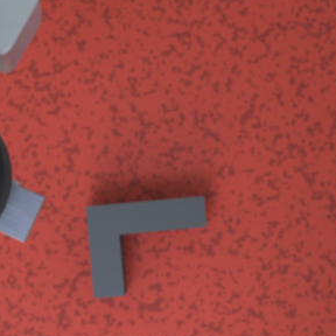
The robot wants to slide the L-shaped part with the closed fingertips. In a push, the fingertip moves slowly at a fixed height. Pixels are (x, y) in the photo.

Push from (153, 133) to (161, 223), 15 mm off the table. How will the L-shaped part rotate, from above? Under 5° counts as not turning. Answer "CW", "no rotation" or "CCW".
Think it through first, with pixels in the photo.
In the photo, it goes mostly down.
The center of mass is at (134, 233).
The push's line passes right of the center of mass.
Pushing down, right of the center of mass, turns it clockwise.
Answer: CW
